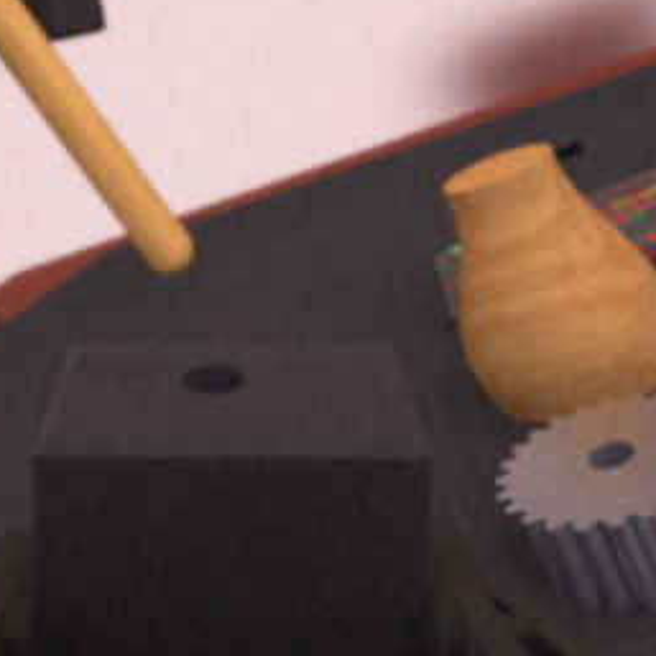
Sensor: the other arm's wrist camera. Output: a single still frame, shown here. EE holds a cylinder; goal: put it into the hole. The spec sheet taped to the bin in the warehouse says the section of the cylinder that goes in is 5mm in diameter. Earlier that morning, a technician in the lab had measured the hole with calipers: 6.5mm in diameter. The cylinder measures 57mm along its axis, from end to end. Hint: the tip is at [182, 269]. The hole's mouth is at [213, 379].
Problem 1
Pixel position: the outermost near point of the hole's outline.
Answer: [214, 394]
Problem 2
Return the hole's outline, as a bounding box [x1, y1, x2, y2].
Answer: [181, 365, 245, 394]
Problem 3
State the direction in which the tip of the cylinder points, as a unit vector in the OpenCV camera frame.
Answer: [0.57, 0.81, 0.14]
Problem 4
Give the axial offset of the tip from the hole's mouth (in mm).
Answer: 10.8
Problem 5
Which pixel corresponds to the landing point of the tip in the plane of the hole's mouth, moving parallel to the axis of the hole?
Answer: [184, 366]
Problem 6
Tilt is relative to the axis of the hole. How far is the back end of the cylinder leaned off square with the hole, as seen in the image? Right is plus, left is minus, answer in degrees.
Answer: -34°
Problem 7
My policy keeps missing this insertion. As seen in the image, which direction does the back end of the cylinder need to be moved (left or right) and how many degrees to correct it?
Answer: Right, 34 degrees
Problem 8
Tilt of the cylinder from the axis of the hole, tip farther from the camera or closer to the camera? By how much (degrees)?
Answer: 1° closer
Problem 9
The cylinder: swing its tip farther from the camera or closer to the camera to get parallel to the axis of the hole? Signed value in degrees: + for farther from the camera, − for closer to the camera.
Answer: 1
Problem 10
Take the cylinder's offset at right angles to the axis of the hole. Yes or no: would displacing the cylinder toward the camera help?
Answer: Yes
